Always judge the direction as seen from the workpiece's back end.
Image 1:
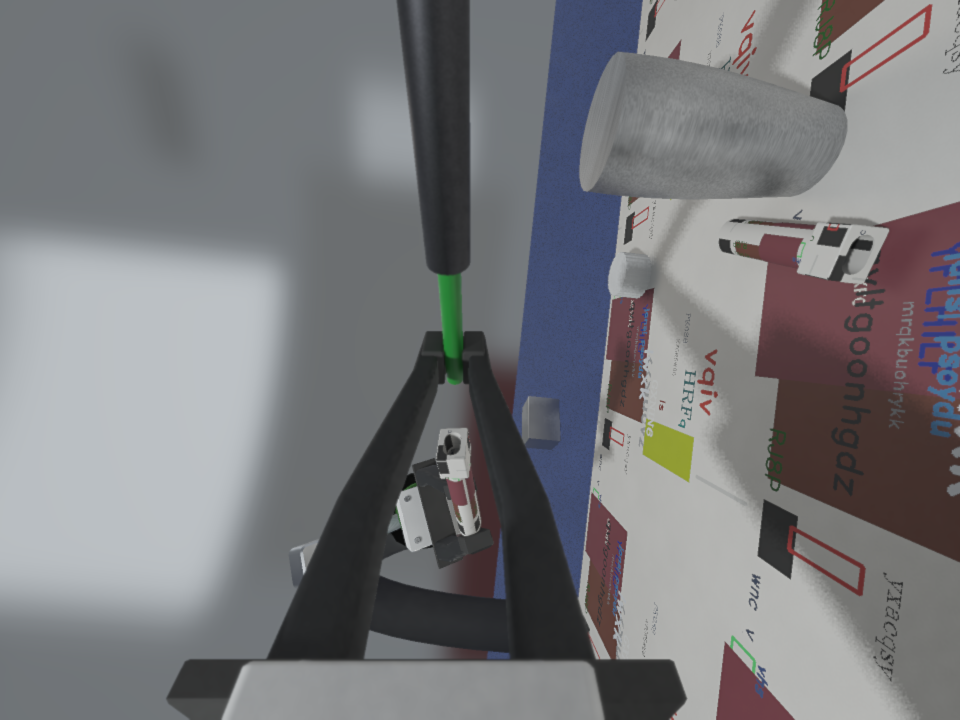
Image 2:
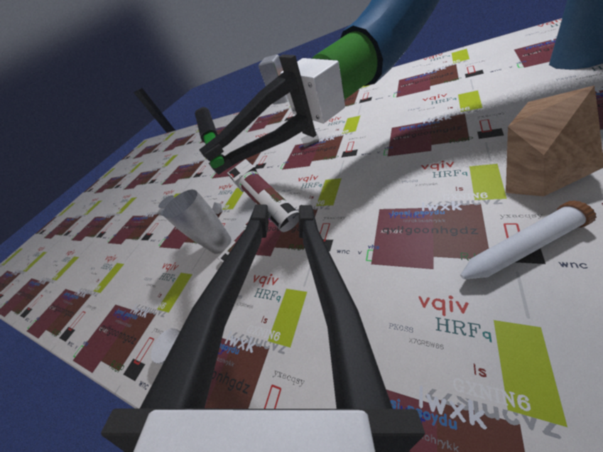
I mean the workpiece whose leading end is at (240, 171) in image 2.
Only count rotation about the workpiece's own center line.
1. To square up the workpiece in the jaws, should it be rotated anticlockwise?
No
